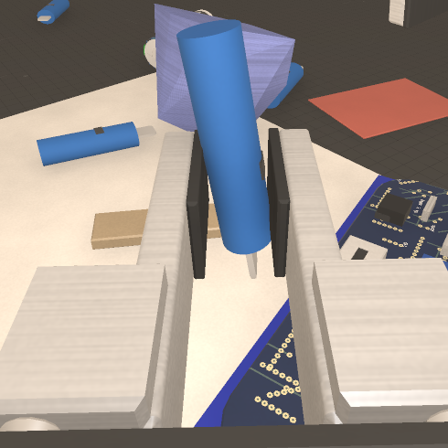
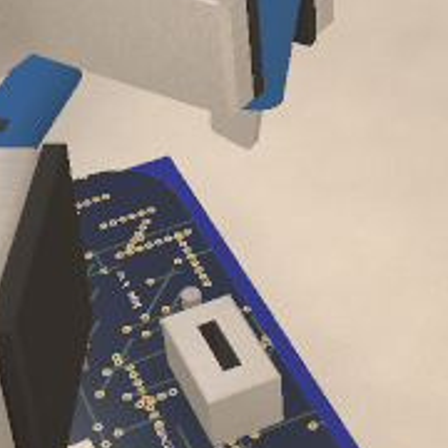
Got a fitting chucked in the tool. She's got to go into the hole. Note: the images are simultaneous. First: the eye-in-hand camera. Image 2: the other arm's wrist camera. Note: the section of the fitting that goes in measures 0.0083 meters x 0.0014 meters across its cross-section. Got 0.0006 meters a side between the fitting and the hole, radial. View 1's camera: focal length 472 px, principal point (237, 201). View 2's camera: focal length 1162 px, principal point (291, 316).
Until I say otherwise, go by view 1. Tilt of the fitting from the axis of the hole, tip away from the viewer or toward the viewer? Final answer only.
Toward
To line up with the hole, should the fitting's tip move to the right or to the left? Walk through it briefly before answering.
Tip at (254, 269), hole at (357, 259)
Gap along the axis ≈ 11.7 mm
Pushed straight in, it lands at (253, 303)
Its miss has a component of 97.1 px to the left
Scale that way ≈ 3.98 px/mm
Offset = 97.1 / 3.98 = 24.4 mm
So: Right
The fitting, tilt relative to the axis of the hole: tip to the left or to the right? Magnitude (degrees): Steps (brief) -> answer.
Tip at (254, 269)
50 mm back along its center line: (211, 45)
If it were straight, that would be at (260, 50)
The difference has a component of 53.6 px to the left
At about 5.78 px/mm, that's 53.6 / 5.78 = 9.3 mm
Its rear end leans asin(9.3 / 50) = 11° that way, so its tip points to the right
So: Right, 11°
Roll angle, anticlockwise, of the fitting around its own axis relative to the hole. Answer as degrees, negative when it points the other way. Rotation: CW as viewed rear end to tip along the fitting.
+30
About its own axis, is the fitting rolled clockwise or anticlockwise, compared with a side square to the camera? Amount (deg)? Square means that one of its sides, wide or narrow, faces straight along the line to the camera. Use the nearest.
Clockwise, 8°
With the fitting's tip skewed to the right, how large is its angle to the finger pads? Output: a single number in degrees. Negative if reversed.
+8
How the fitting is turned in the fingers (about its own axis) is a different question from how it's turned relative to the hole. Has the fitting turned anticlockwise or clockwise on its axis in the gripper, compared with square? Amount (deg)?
Clockwise, 4°
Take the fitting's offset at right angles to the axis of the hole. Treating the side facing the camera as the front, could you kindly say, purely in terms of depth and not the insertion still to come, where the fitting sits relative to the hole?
In front of it
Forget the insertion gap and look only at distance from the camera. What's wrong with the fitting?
Too close to the camera.
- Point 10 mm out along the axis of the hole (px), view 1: (362, 231)
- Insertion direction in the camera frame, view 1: [0.00, 0.80, 0.59]
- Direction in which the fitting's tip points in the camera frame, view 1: [0.17, 0.85, 0.49]
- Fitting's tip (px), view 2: (232, 139)
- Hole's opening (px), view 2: (219, 345)
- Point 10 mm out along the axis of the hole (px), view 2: (213, 296)
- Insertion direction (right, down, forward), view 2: [0.03, 0.68, 0.73]
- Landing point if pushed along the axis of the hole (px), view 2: (237, 196)
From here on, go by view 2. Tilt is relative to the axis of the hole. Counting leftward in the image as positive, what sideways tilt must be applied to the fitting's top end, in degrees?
11°
